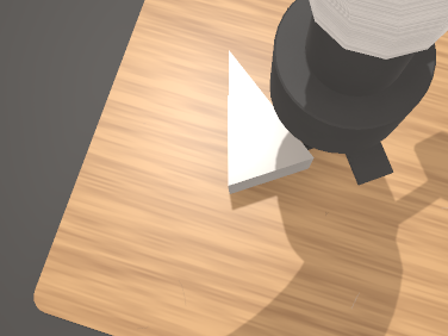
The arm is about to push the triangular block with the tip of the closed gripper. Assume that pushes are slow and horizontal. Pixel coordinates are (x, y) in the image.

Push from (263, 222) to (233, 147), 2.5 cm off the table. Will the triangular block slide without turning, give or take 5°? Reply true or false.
false

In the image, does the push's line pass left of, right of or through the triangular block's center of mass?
Left of it

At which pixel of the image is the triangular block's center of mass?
(256, 136)

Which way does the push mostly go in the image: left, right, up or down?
up
